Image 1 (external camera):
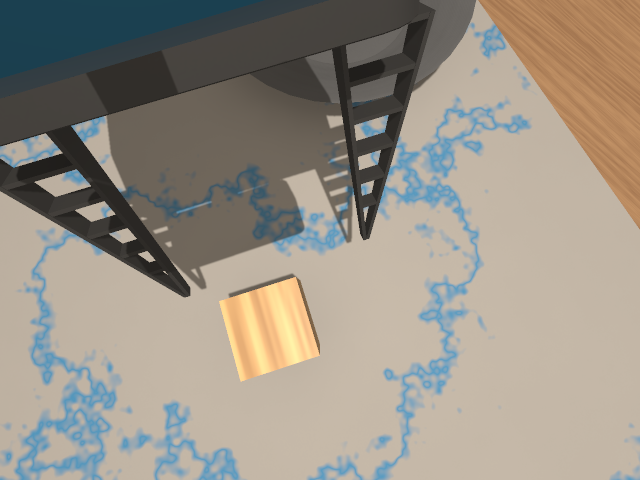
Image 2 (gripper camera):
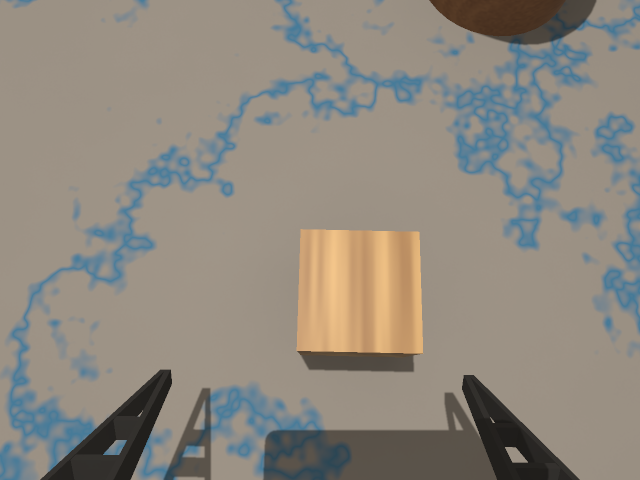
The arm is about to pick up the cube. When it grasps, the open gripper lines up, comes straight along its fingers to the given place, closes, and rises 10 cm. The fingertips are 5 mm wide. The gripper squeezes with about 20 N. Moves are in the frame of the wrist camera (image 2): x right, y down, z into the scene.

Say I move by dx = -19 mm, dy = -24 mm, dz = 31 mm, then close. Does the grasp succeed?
No.

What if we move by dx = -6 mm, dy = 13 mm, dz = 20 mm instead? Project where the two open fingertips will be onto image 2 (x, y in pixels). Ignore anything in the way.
(170, 401) and (425, 405)

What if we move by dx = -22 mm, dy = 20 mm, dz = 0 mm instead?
(90, 451) and (381, 456)
